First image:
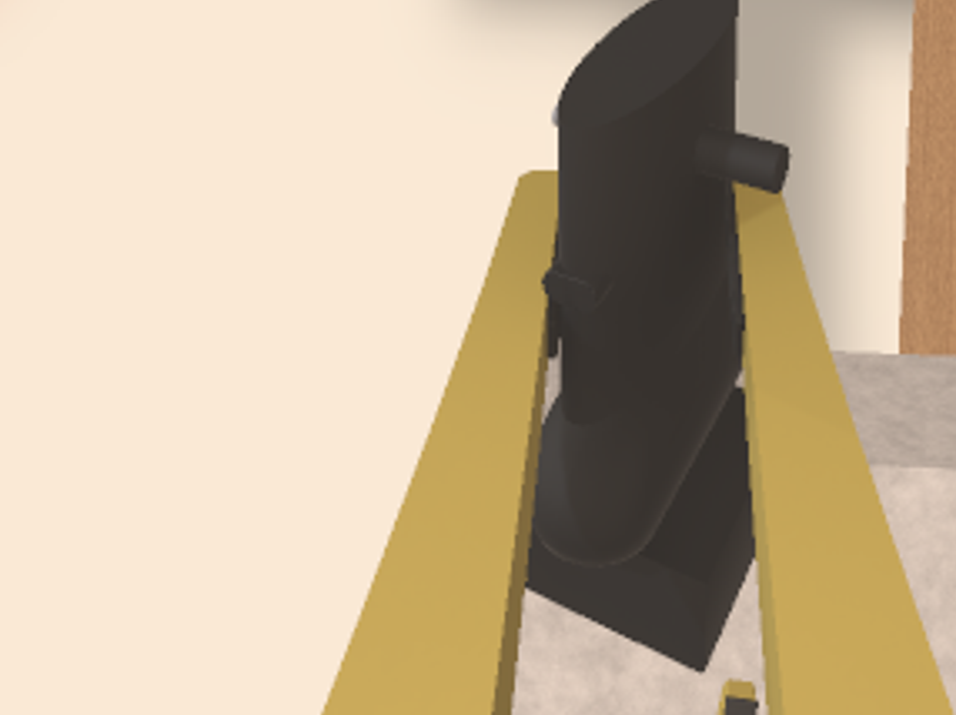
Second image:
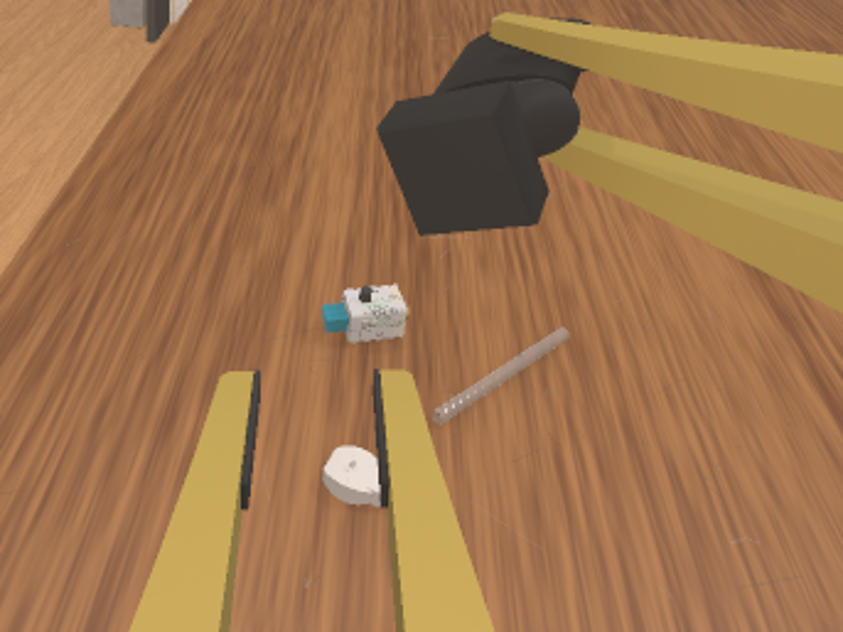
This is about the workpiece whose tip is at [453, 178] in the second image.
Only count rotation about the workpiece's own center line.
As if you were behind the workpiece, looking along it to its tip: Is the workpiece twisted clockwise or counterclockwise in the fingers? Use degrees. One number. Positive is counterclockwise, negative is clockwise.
-26.5
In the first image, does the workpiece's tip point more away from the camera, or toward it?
away
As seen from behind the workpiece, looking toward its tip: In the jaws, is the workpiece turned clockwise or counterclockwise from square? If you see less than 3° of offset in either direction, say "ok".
clockwise
